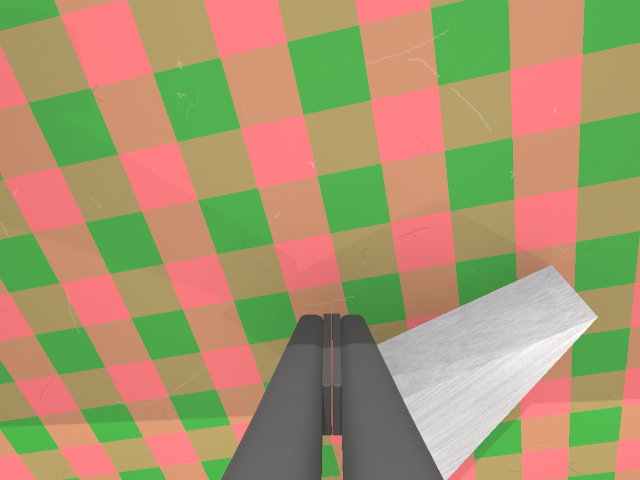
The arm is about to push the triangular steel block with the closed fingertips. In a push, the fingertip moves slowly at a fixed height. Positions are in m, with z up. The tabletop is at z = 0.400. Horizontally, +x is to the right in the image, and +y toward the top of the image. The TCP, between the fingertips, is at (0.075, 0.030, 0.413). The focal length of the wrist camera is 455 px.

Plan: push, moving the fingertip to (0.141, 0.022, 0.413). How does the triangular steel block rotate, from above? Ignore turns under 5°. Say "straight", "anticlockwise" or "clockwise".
clockwise

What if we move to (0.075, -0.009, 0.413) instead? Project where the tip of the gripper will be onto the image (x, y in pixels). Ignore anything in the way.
(330, 430)
